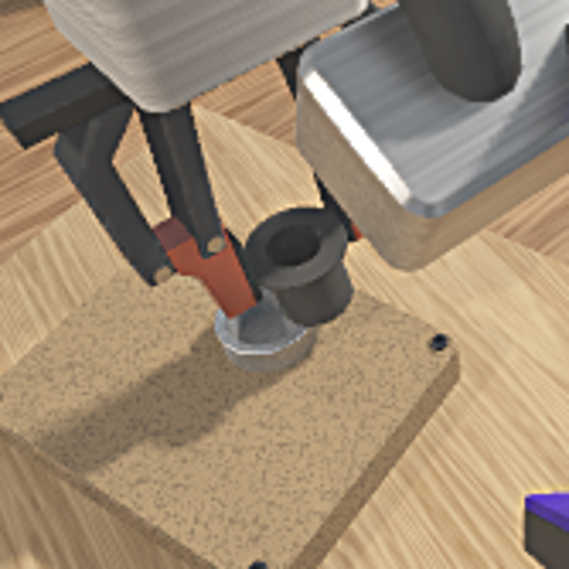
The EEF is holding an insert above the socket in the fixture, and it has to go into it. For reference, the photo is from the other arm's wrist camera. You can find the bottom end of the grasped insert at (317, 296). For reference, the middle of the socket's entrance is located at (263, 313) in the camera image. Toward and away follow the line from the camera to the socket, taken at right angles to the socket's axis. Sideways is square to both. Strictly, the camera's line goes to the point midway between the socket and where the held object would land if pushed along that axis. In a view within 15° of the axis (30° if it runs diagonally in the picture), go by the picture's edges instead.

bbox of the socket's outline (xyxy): [225, 284, 302, 345]
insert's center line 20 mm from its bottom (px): (298, 255)
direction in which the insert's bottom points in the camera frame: [0.12, 0.60, 0.79]
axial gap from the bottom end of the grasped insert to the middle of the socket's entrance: 2 mm
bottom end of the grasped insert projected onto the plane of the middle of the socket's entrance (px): (318, 299)
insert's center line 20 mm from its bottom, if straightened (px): (304, 253)
